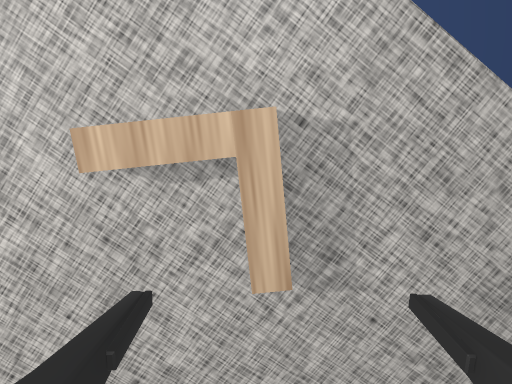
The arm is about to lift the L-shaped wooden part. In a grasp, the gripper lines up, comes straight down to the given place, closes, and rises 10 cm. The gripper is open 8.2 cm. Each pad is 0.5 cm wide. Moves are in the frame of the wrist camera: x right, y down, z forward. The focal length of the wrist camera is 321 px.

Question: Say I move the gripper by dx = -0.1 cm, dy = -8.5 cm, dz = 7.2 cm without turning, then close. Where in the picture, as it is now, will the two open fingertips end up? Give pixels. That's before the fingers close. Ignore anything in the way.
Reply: (192, 96) and (343, 99)

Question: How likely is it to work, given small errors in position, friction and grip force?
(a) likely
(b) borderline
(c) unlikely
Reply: c

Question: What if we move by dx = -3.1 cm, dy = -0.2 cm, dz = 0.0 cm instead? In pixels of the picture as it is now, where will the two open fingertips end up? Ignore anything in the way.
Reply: (56, 291) and (313, 294)

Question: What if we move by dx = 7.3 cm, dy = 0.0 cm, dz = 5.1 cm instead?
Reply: (339, 262) and (509, 264)

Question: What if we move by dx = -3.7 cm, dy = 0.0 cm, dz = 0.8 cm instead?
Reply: (54, 289) and (292, 292)

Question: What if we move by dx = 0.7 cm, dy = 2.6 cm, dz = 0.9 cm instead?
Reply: (180, 364) and (416, 366)

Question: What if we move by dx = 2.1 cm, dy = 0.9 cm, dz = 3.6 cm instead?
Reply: (229, 290) and (418, 292)

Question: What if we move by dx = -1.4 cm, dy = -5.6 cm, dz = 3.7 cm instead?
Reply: (148, 141) and (335, 144)

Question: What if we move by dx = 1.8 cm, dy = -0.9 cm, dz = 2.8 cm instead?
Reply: (218, 252) and (420, 255)
